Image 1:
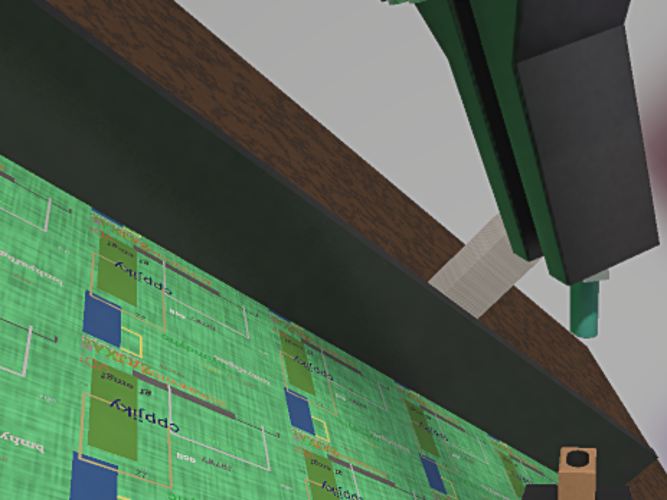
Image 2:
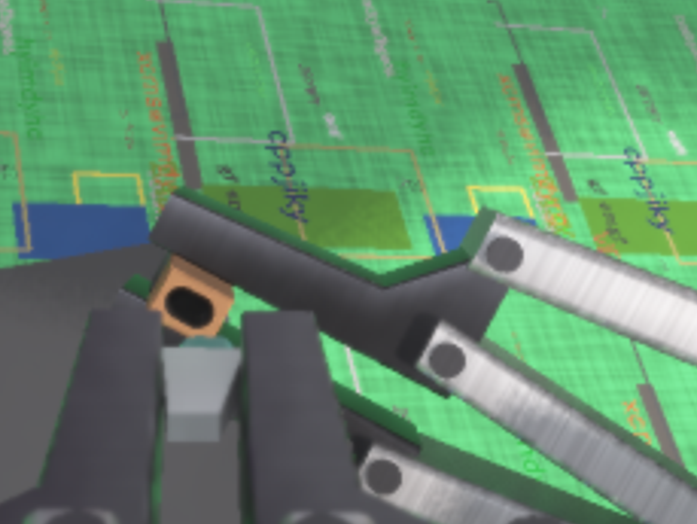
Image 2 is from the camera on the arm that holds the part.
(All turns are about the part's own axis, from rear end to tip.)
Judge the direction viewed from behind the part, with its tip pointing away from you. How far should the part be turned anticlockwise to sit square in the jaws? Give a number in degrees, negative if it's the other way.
0
